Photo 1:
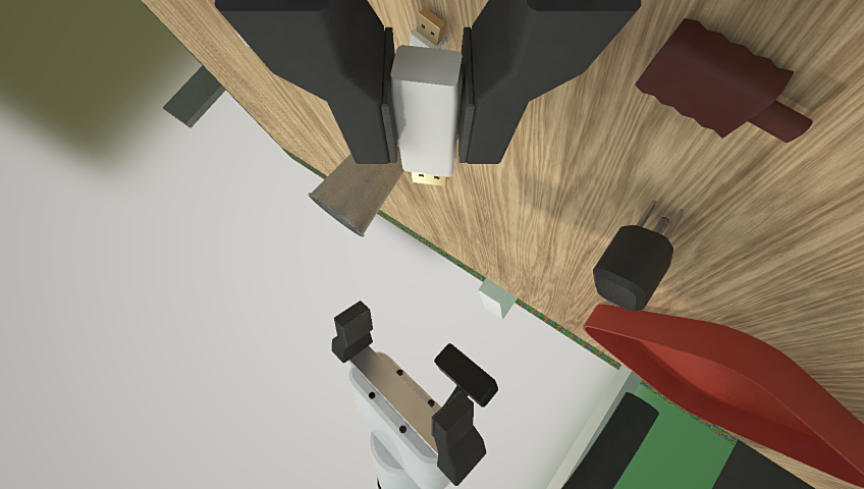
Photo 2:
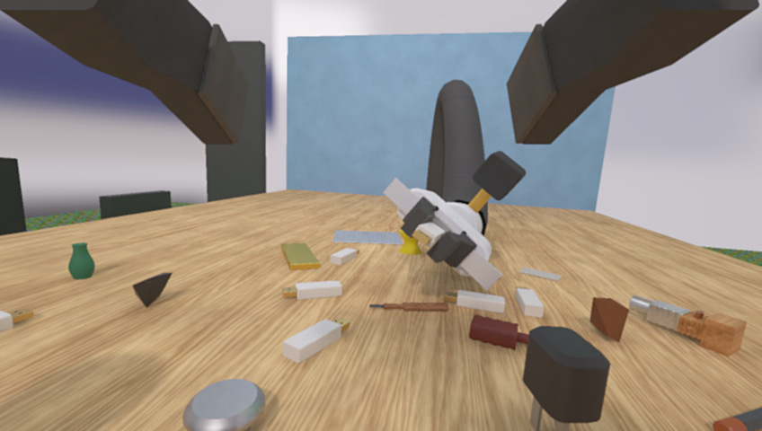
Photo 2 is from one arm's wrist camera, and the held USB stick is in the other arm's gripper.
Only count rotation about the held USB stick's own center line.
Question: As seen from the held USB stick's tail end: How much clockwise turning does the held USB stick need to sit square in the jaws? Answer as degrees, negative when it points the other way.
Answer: -9
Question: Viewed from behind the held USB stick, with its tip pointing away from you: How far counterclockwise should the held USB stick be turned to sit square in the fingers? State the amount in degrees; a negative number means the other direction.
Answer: 9
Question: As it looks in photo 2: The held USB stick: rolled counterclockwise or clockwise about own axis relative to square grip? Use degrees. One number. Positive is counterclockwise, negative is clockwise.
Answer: 9
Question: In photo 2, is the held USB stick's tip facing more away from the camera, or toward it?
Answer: Toward
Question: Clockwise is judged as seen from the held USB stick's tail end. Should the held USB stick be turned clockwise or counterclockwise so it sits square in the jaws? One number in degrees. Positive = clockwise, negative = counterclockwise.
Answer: -9
